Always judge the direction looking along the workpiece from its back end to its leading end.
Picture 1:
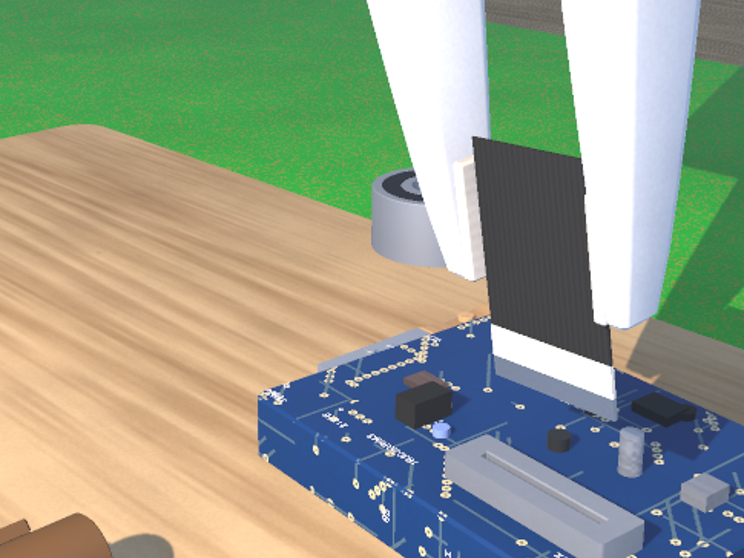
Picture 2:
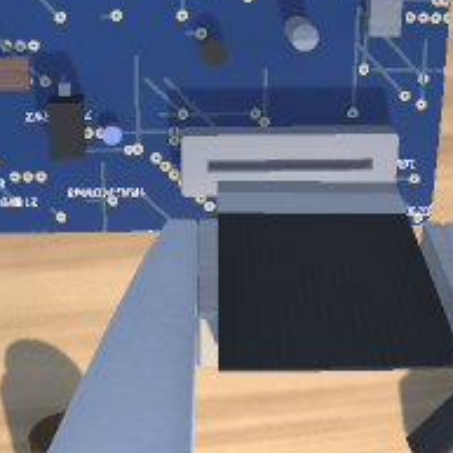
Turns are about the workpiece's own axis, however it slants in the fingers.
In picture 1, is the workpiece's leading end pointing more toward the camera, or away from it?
away

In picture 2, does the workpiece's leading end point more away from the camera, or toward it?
away

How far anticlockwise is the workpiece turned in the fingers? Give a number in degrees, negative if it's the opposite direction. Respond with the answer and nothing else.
0
